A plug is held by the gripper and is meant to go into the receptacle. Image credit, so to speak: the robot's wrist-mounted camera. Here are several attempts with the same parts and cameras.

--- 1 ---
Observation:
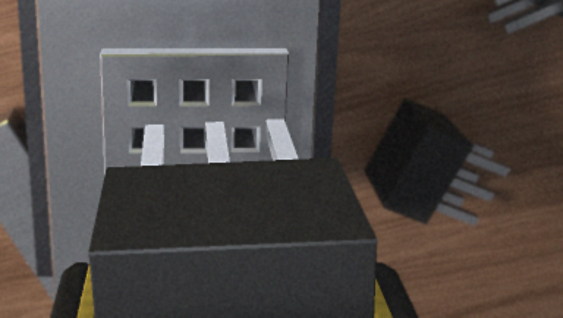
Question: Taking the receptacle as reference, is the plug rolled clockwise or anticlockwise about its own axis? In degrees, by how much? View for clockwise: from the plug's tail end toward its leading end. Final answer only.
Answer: 2 degrees anticlockwise
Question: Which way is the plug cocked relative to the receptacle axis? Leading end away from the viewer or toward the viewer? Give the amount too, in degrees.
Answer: 0 degrees
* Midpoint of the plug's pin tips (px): [215, 157]
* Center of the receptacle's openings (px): [194, 116]

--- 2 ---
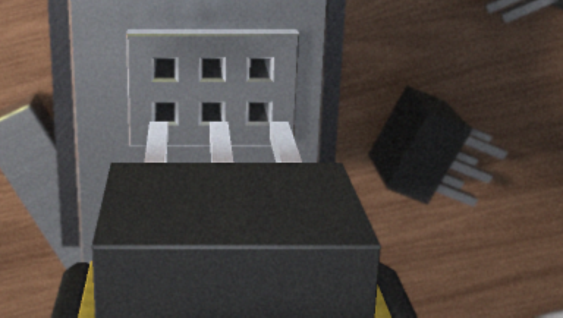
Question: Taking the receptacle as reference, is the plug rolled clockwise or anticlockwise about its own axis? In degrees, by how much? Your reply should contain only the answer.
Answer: 0 degrees
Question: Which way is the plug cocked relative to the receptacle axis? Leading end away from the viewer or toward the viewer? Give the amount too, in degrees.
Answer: 0 degrees
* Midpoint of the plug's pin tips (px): [218, 157]
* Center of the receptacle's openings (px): [212, 91]

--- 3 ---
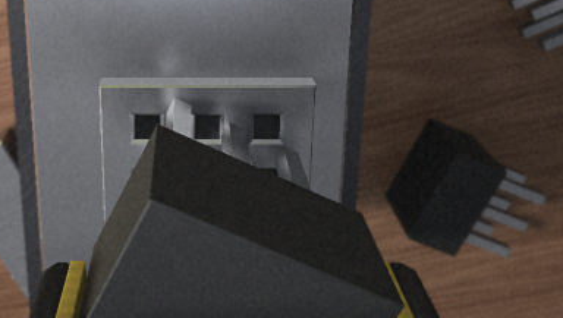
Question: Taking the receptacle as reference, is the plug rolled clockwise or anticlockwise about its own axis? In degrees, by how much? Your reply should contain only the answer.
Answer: 26 degrees clockwise
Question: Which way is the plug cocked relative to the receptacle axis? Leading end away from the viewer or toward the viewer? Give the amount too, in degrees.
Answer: 0 degrees
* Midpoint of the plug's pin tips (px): [219, 157]
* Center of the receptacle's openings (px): [206, 155]

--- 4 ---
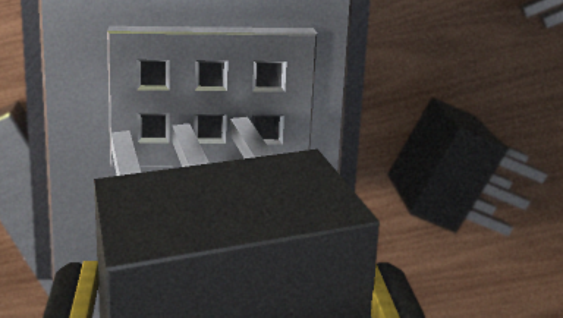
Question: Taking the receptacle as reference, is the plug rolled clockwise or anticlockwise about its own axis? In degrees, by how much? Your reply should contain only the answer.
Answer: 0 degrees
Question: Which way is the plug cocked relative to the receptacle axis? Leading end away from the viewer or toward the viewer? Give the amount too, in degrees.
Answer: 1 degree toward
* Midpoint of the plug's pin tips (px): [181, 159]
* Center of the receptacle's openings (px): [210, 102]

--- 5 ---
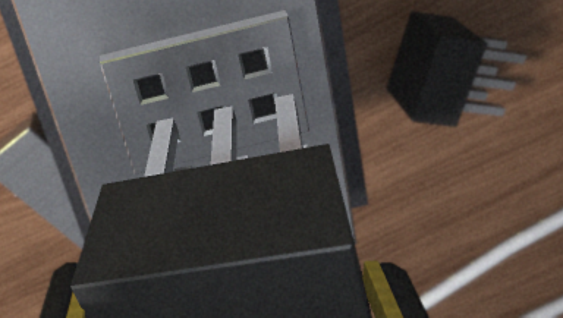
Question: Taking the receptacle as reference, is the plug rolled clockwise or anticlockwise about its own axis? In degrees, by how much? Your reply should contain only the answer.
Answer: 4 degrees anticlockwise
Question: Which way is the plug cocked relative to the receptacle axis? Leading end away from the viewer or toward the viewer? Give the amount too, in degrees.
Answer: 0 degrees
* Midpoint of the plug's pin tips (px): [233, 140]
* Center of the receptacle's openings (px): [208, 98]

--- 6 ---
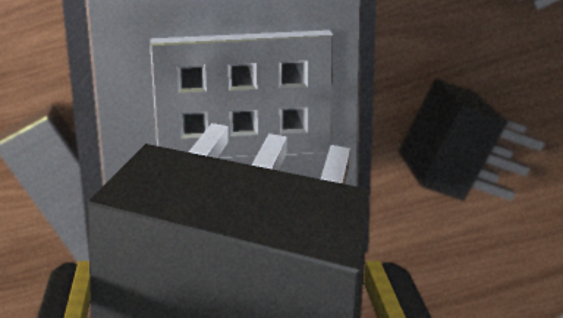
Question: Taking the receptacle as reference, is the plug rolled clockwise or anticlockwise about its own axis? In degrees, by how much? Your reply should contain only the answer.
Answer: 3 degrees clockwise
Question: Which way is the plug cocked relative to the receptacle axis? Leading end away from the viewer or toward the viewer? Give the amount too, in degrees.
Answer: 10 degrees away
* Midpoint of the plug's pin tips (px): [276, 171]
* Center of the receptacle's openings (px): [243, 100]

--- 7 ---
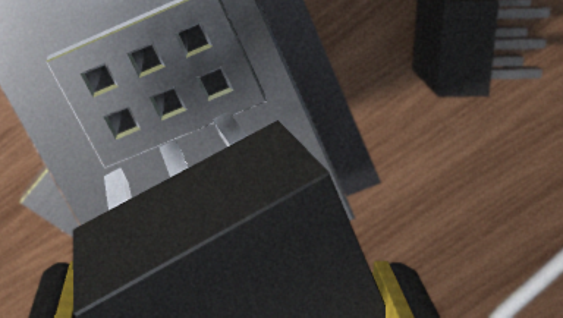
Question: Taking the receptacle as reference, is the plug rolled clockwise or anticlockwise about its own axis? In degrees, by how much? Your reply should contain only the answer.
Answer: 1 degree clockwise
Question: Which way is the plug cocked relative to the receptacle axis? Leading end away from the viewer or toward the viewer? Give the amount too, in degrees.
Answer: 8 degrees away
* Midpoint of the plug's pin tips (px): [182, 175]
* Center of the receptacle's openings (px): [157, 82]

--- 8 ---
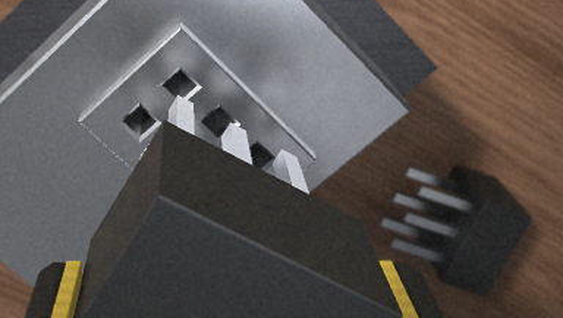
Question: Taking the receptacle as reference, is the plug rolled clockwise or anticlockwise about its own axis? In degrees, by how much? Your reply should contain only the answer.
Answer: 16 degrees anticlockwise
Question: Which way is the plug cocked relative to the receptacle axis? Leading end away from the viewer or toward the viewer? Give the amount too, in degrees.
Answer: 0 degrees
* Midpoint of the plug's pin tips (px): [218, 157]
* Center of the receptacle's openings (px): [198, 141]
